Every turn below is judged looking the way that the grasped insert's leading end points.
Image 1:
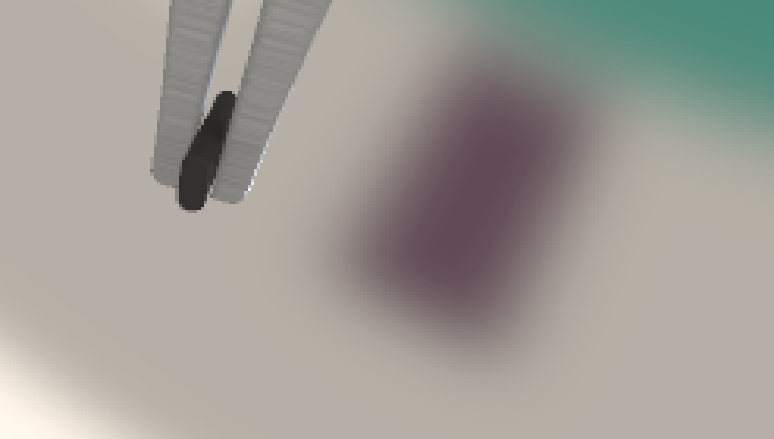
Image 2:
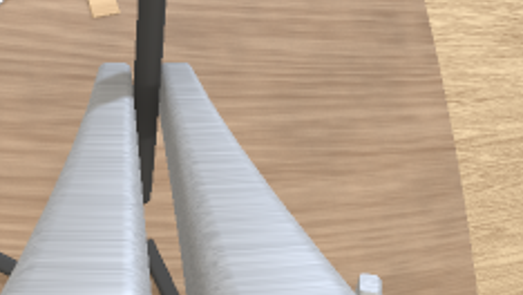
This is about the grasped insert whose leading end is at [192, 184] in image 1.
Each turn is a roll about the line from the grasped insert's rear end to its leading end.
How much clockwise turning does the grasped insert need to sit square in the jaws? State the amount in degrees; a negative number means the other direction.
-7
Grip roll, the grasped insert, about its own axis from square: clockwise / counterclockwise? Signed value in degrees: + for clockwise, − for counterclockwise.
7
